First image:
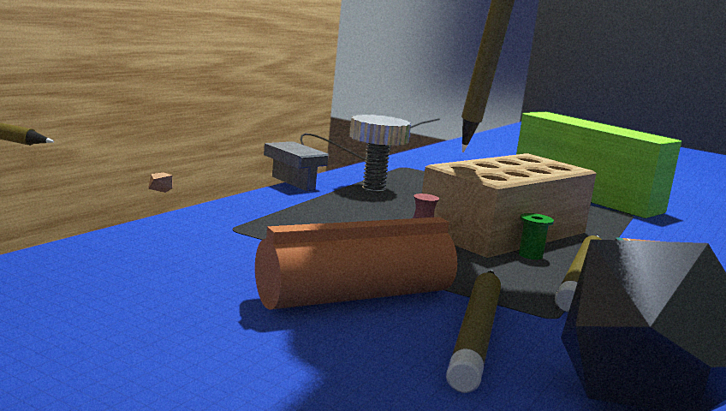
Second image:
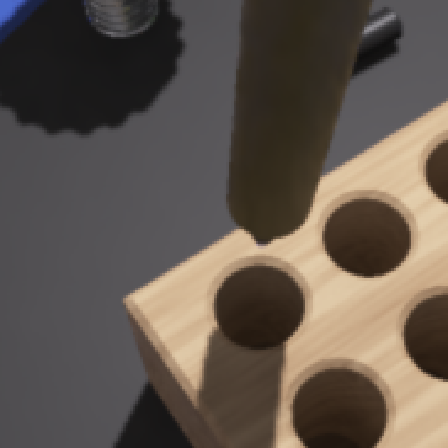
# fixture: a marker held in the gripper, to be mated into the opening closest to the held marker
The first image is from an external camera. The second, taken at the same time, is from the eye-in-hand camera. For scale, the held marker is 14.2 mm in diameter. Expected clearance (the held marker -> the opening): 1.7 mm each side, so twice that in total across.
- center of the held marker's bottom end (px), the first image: (462, 152)
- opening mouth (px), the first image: (463, 167)
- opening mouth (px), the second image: (259, 303)
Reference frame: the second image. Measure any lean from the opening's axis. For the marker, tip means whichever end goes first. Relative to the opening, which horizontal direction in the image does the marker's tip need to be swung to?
Right
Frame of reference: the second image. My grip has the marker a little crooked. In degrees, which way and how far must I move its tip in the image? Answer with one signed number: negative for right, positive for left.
-3.9°
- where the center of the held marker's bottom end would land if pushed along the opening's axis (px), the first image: (461, 164)
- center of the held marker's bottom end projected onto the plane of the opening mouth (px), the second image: (262, 264)
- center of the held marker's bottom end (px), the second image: (261, 244)
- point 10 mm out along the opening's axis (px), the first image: (465, 153)
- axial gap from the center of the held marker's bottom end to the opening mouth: 9 mm
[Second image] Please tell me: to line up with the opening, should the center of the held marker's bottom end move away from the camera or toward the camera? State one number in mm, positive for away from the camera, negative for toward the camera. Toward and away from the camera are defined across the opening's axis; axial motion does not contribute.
-8
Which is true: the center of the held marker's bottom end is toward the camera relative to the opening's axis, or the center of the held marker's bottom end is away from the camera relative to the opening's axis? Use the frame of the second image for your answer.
away
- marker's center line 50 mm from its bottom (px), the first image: (481, 81)
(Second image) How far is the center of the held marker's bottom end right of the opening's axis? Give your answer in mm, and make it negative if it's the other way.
1
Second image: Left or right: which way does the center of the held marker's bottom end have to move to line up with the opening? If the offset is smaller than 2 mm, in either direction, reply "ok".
ok
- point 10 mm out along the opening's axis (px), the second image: (258, 281)
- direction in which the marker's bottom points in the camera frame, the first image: [-0.20, 0.90, 0.39]
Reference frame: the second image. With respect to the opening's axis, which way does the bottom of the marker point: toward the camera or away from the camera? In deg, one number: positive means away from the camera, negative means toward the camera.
8.4
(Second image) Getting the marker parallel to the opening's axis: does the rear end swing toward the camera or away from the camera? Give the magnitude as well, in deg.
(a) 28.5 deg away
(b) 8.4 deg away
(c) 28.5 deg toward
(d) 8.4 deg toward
b
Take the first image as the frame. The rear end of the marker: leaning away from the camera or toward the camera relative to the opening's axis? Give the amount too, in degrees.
toward, 6.6 deg
